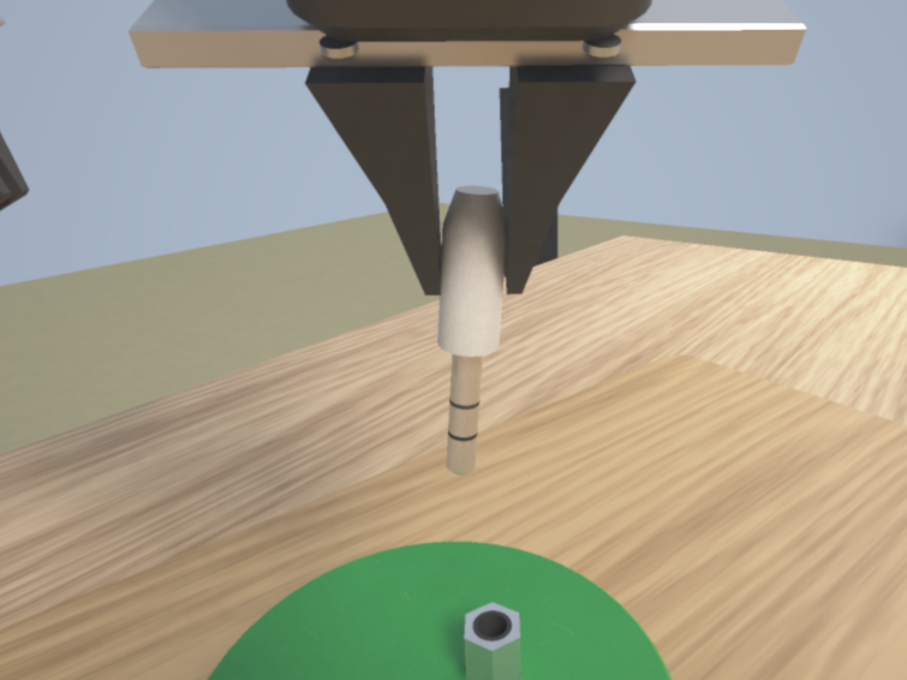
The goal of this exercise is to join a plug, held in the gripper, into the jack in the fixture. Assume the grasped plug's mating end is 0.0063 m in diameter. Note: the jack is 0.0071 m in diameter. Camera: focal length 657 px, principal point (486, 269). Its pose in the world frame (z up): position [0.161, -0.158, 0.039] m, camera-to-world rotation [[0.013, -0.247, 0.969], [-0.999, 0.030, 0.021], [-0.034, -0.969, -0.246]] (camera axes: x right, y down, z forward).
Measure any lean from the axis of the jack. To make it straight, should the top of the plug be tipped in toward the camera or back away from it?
It should be tipped 4 degrees back away from the camera.
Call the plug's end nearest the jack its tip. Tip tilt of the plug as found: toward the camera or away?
As found, the tip is tilted 4° away from the camera.
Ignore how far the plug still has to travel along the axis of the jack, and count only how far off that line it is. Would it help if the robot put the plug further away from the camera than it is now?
No
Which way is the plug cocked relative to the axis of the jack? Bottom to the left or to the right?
Left
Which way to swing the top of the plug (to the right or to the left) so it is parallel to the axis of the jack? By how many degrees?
Left, 5°
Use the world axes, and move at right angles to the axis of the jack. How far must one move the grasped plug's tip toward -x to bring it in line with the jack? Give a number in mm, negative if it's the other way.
0.3
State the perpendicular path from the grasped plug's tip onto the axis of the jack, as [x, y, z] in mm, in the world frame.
[-0.3, -5.6, 0.0]
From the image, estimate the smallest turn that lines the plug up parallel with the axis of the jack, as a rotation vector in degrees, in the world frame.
[-6, 4, 0]
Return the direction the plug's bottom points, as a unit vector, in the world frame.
[0.06, 0.10, -0.99]
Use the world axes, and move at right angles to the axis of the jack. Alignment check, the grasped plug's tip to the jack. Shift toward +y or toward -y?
-y
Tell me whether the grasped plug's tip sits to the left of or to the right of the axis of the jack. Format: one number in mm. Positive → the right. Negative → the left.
-5.6
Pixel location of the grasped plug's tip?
(460, 469)
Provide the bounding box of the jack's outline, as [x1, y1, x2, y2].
[477, 614, 507, 637]
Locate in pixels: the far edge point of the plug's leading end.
(460, 463)
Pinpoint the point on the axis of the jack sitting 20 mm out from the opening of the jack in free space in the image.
(489, 551)
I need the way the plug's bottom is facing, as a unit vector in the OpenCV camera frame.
[-0.06, 0.95, 0.31]
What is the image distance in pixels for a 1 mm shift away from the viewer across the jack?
3.3
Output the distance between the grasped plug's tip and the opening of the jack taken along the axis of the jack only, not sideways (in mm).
40.6 mm
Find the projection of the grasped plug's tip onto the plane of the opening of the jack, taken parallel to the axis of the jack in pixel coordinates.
(468, 624)
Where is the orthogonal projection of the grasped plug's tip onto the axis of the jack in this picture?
(486, 469)
